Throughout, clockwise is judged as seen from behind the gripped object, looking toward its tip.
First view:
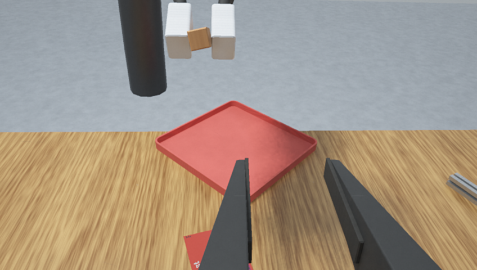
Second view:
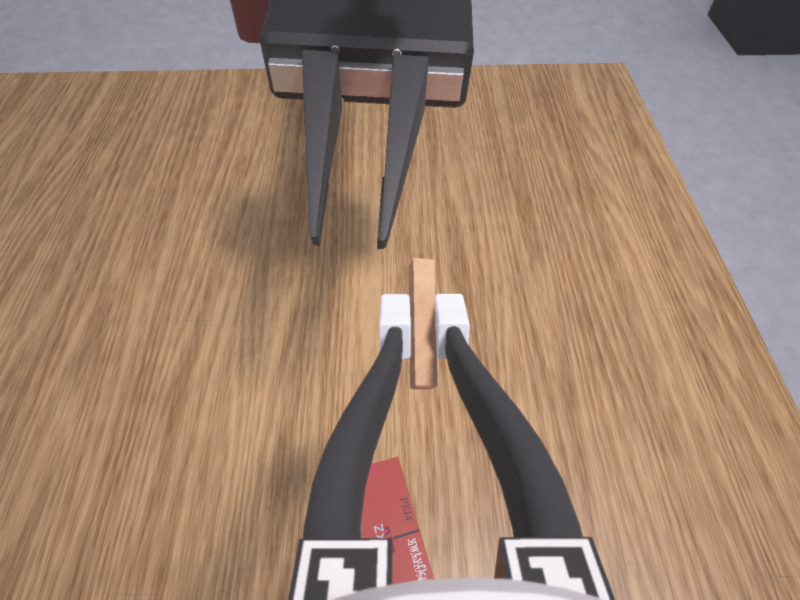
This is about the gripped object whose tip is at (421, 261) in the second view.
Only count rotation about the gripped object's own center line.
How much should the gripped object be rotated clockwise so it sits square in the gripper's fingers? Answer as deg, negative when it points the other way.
-13
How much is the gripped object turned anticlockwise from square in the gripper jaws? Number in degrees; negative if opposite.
-13
